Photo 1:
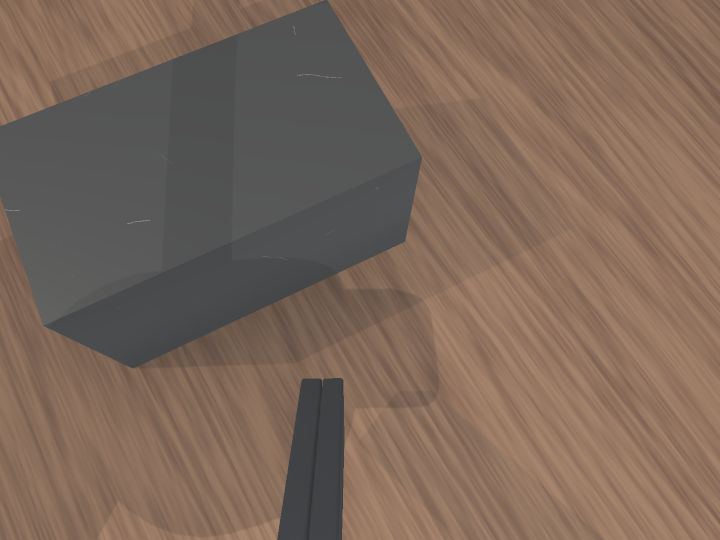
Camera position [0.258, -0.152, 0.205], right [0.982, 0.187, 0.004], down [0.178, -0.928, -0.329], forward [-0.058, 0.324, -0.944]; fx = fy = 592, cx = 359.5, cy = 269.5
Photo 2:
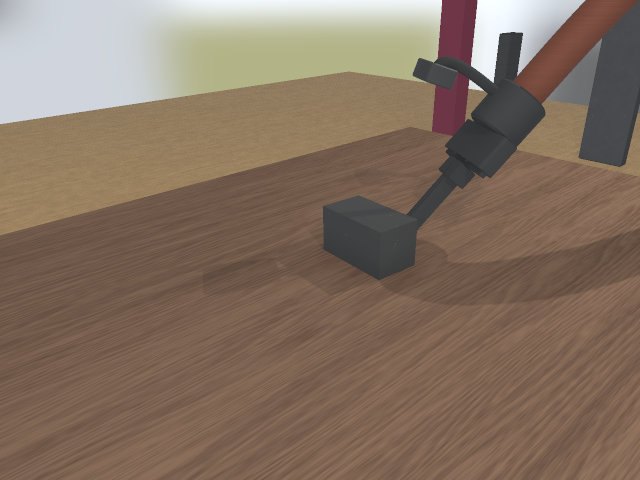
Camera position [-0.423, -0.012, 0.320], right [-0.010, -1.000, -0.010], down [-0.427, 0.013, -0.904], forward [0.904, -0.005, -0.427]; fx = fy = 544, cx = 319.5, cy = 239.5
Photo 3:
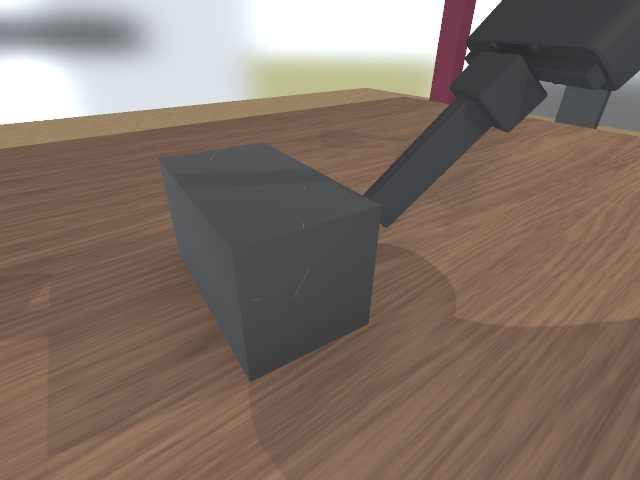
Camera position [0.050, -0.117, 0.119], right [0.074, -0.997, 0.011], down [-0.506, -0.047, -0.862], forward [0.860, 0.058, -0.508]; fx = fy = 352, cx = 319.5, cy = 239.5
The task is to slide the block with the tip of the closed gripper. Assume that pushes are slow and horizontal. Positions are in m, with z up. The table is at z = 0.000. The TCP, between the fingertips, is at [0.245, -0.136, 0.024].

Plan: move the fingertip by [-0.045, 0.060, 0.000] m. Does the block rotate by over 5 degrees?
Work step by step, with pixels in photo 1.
The push goes from [323, 408] to [229, 204].
In photo 1, it goes mostly up.
The center of mass is at [223, 195]. Projected to the push's height, it's at [228, 205].
The push's line passes through the center of mass.
Pushing up, through the center of mass, slides it with almost no turn.
Answer: No
